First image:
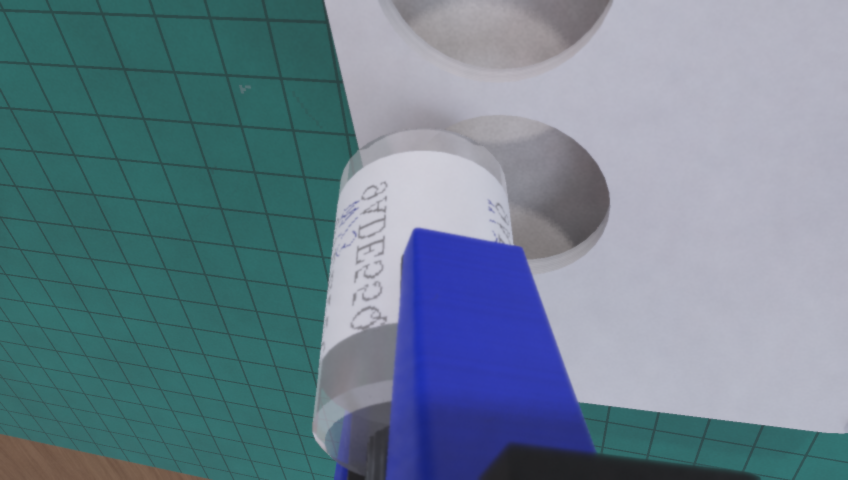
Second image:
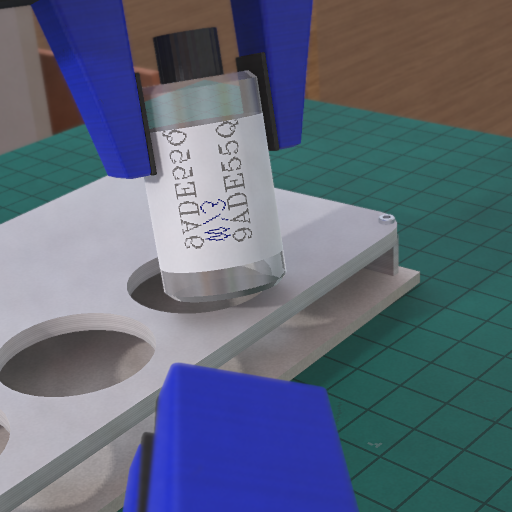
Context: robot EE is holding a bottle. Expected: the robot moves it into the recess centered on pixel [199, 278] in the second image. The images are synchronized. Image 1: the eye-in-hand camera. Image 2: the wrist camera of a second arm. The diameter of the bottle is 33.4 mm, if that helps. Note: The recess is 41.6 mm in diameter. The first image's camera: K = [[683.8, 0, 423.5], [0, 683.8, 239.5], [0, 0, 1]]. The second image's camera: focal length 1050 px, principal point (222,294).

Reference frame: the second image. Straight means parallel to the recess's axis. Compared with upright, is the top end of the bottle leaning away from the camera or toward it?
away
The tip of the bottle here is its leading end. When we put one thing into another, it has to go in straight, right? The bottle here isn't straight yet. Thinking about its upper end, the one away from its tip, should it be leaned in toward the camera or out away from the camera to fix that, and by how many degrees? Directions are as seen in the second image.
In toward the camera, 15.4 degrees.
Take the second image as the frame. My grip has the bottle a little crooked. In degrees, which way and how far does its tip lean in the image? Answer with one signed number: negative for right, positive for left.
-3.7°
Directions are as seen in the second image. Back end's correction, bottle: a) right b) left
a
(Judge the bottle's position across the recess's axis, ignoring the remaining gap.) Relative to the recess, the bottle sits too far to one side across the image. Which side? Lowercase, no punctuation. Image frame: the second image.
right
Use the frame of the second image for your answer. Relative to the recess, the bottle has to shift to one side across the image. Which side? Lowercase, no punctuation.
left
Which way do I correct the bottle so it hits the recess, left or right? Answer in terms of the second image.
left
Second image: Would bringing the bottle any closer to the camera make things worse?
Yes
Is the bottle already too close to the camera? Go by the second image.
Yes
